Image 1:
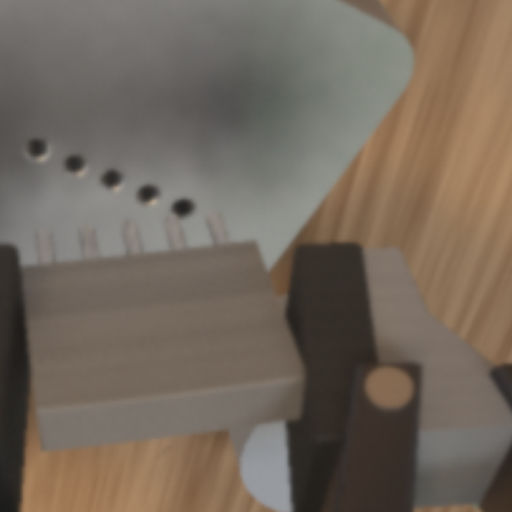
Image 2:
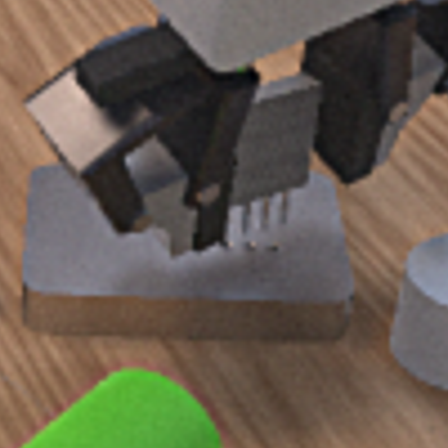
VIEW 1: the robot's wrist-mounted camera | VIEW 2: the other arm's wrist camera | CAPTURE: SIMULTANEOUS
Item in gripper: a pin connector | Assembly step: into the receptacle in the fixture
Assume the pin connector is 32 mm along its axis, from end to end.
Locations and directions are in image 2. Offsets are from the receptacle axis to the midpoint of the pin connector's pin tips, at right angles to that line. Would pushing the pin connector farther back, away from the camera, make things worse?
No

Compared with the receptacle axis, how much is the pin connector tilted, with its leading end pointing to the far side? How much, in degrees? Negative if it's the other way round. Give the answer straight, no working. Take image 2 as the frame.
-0.7

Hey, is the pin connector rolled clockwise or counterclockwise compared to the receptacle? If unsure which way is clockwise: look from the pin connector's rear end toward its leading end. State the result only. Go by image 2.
counterclockwise

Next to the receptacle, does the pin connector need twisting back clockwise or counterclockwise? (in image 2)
clockwise
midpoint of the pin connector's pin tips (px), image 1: (129, 226)
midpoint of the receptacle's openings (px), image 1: (112, 180)
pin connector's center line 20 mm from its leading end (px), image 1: (154, 337)
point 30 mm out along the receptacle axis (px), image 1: (148, 351)
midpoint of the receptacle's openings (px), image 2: (225, 244)
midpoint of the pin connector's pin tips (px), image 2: (242, 233)
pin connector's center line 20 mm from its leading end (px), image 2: (252, 147)
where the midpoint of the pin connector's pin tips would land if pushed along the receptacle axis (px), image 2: (240, 251)
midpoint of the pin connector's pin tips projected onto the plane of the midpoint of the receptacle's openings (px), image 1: (124, 204)

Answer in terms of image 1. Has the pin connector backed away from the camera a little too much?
Yes

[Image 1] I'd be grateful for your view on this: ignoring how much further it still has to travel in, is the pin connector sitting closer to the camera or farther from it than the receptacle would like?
farther
